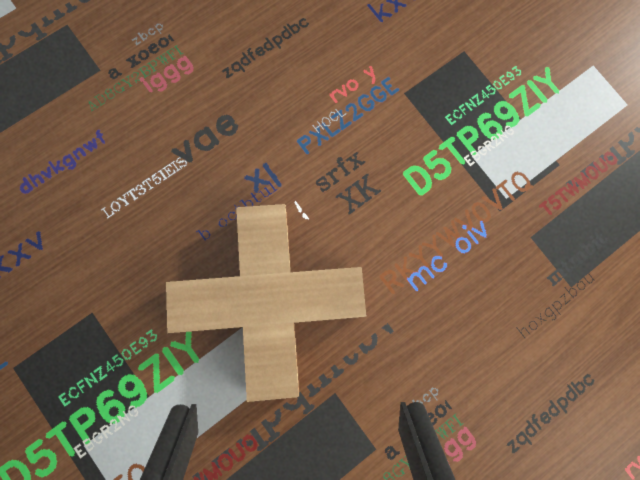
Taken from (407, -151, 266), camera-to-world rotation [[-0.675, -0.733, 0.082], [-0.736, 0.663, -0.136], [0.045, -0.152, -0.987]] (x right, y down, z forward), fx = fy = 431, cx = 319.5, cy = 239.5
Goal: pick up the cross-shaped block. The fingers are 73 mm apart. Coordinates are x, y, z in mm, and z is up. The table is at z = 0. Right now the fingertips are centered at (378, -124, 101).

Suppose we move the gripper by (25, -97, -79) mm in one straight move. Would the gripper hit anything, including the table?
No.

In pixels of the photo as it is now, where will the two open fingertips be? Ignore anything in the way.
(331, 227) and (456, 228)

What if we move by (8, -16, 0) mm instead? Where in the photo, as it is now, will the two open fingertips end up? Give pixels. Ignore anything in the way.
(217, 368) and (414, 367)

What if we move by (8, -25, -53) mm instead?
(252, 342) and (399, 341)

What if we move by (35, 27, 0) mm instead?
(75, 395) and (280, 394)
